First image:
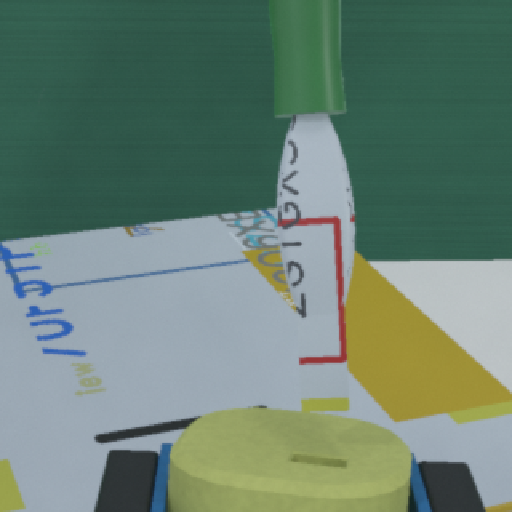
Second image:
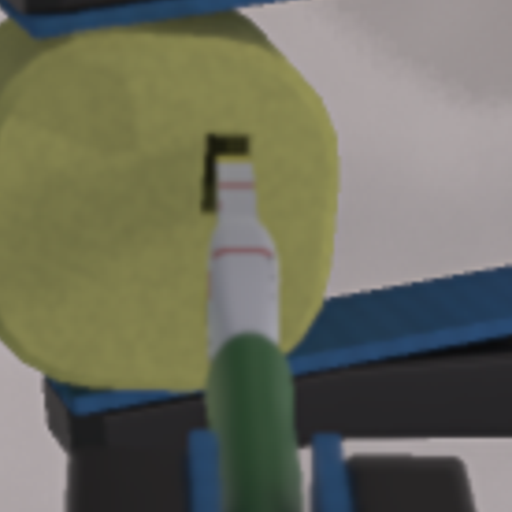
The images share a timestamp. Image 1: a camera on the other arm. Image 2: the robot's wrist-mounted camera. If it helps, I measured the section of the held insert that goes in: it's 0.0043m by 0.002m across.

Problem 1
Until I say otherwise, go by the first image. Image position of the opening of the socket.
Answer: (318, 459)
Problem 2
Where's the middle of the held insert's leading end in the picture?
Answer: (325, 409)
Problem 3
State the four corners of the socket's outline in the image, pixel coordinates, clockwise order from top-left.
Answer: (293, 451), (346, 457), (344, 467), (290, 460)
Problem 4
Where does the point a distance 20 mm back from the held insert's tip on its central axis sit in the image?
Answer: (314, 188)
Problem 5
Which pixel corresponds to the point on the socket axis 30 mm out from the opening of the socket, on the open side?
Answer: (342, 127)
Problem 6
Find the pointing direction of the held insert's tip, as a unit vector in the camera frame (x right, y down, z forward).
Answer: [0.06, 1.00, 0.03]
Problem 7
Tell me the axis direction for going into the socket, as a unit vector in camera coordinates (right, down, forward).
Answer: [-0.05, 0.98, 0.18]
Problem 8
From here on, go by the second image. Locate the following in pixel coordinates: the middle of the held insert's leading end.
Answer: (233, 189)
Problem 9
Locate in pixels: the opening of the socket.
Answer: (225, 175)
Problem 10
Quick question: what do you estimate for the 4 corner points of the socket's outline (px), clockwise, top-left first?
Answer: (207, 135), (249, 136), (243, 215), (200, 213)
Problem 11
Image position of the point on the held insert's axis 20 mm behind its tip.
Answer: (244, 334)
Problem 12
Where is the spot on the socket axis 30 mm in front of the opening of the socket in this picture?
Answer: (324, 324)
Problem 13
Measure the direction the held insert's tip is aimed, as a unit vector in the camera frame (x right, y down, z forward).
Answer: [0.04, -0.31, 0.95]
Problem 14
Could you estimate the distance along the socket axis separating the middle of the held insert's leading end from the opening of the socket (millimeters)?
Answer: 4.6
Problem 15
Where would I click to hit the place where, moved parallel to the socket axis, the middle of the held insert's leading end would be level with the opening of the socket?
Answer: (221, 170)
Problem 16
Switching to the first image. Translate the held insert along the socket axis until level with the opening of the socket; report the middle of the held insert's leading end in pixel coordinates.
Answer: (322, 458)
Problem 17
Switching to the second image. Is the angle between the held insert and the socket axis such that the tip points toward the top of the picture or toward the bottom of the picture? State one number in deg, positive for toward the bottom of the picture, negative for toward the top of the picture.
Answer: -7
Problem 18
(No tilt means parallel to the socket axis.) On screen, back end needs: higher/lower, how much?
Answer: Higher, 7°
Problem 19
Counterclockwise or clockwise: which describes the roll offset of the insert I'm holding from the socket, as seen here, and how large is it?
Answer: Counterclockwise, 5°.
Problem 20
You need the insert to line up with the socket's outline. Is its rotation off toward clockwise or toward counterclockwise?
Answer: It's off toward counterclockwise.
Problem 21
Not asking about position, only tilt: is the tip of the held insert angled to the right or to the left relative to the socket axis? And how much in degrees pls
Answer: 8° right
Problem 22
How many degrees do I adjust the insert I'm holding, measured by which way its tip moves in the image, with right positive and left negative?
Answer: -8°
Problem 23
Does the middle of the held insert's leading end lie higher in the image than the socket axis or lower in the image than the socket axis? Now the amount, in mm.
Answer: 0.3 mm higher
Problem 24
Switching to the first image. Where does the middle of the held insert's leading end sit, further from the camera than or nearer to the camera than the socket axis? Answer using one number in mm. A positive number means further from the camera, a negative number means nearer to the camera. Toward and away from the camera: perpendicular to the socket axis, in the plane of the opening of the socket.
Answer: 0.2
